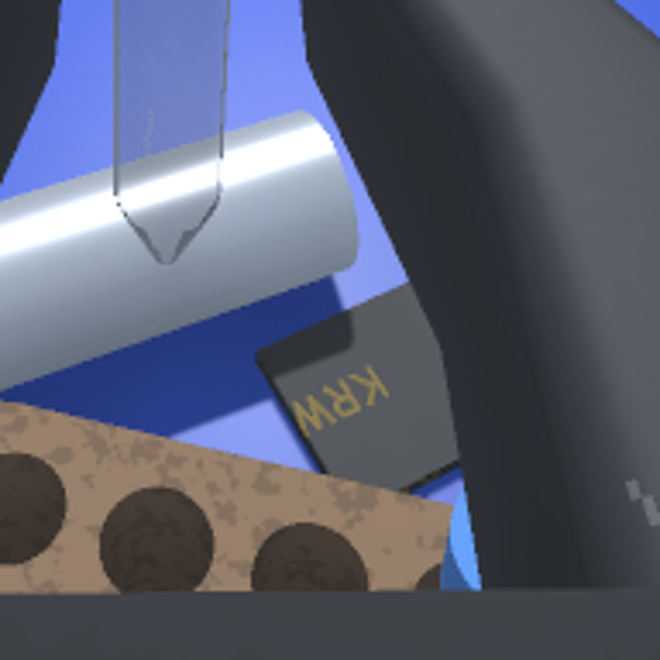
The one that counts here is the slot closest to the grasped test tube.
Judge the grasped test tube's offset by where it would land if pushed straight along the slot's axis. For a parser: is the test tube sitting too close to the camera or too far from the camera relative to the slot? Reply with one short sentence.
It is too far from the camera.
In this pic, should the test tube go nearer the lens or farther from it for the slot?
Nearer
